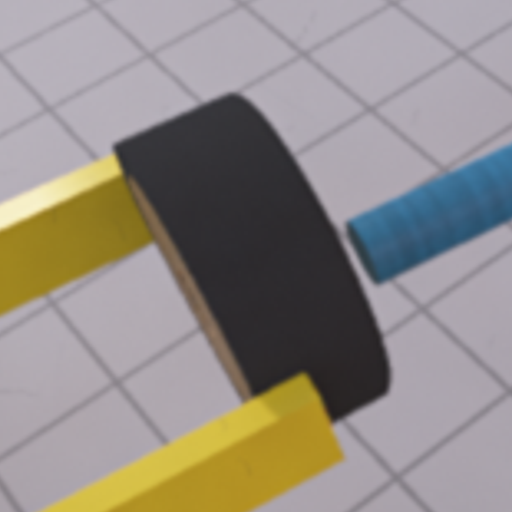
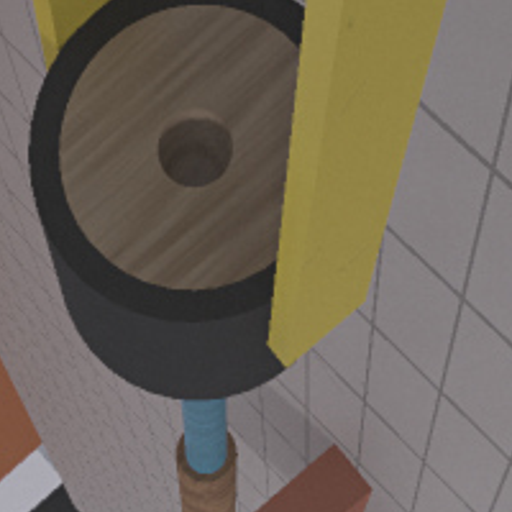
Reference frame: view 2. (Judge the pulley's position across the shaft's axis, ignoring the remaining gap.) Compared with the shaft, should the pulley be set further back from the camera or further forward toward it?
Further back

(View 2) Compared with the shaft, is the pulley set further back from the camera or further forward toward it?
Further forward
